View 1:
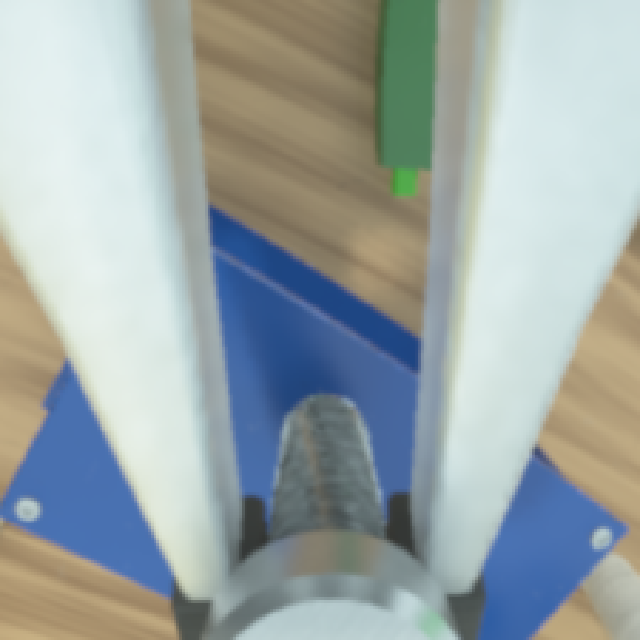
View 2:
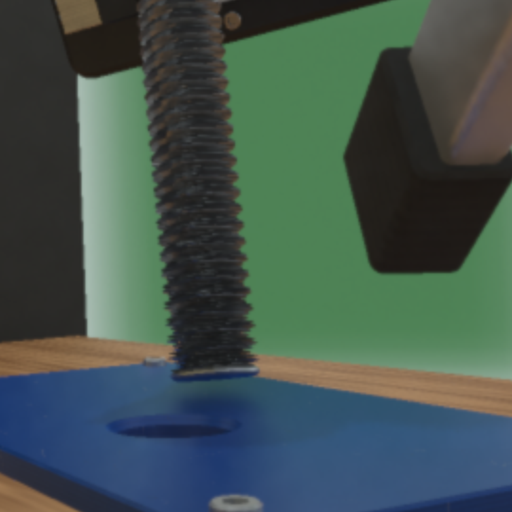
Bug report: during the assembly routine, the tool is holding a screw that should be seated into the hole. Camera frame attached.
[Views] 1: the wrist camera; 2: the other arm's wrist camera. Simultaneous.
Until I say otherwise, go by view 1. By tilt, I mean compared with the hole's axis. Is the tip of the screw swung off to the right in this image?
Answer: Yes.
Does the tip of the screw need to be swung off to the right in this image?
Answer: No.
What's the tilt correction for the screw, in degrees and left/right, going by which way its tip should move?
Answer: 4.3° left
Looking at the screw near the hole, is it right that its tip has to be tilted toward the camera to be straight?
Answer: Yes
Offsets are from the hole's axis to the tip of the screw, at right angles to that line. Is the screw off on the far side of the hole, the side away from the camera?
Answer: No
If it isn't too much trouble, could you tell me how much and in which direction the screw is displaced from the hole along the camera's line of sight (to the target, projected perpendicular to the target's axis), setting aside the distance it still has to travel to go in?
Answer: 32.1 mm toward the camera
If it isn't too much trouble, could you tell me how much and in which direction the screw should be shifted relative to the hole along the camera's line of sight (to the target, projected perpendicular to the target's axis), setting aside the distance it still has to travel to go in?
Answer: 32.1 mm away from the camera
